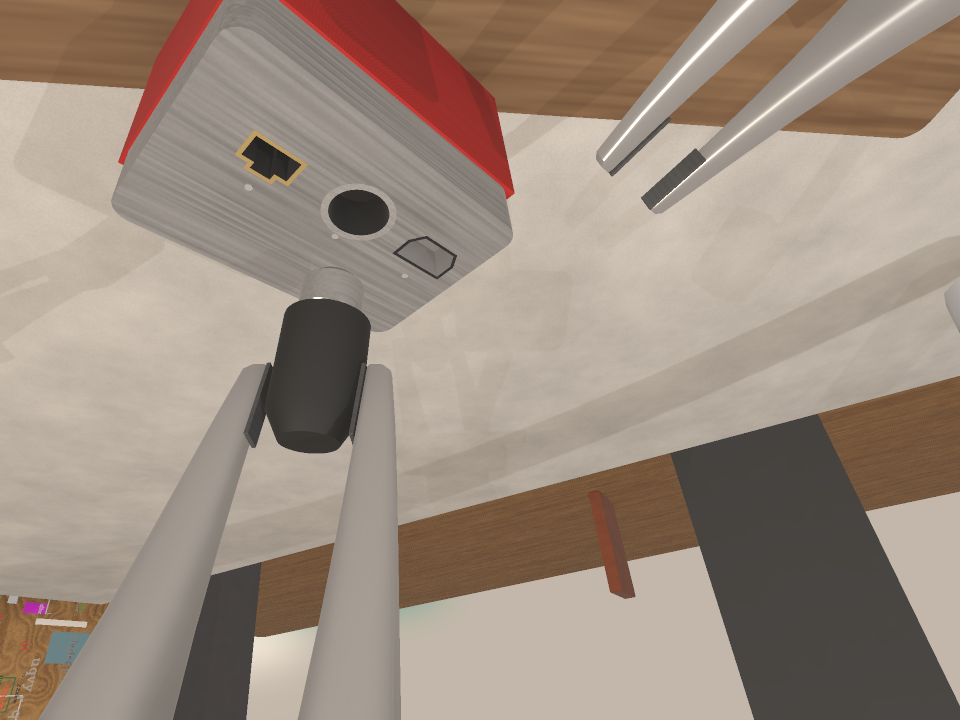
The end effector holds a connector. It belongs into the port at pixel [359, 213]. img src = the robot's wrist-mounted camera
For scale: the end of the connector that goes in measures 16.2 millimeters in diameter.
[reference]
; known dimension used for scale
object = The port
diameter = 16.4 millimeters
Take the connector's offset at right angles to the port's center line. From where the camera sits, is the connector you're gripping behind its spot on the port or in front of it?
Behind

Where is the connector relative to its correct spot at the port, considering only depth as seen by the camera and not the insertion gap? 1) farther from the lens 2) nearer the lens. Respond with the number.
1

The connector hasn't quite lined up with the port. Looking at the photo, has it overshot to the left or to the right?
It has overshot to the left.

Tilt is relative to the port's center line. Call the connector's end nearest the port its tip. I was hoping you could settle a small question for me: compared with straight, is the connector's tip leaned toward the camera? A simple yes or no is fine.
Yes

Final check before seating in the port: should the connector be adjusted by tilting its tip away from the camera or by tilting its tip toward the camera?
It should be adjusted by tilting its tip 4° away from the camera.

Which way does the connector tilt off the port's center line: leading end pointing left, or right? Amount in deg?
6° right

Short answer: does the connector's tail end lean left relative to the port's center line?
yes
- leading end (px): [335, 279]
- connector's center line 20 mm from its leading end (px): [324, 343]
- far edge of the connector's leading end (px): [335, 292]
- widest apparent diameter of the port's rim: 61 px
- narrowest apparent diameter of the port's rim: 45 px
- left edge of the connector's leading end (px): [313, 277]
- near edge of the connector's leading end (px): [334, 266]
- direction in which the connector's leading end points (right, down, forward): [0.00, -0.87, 0.50]
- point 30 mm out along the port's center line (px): [358, 299]
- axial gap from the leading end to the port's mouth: 15.6 mm
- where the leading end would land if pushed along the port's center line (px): [336, 238]
